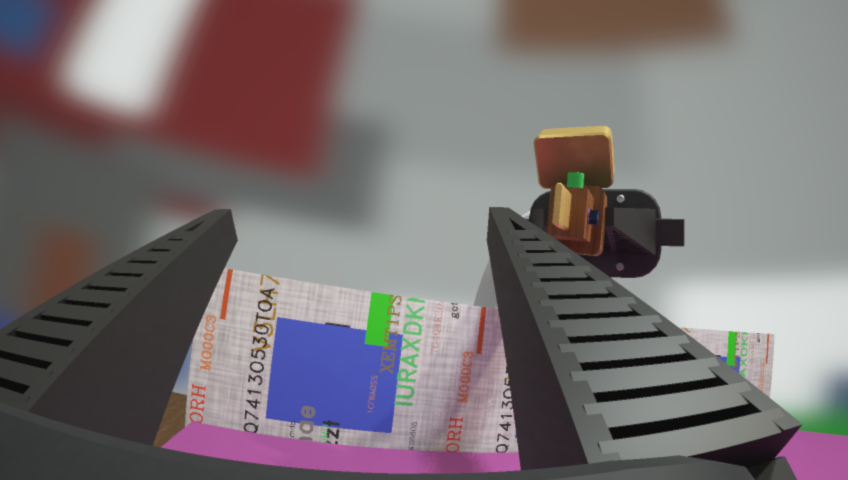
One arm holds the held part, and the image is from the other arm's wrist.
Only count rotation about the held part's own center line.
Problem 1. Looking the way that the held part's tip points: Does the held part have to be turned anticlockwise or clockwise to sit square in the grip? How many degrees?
5° clockwise
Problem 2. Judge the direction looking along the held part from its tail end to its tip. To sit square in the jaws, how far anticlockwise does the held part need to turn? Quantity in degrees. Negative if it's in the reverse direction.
-5
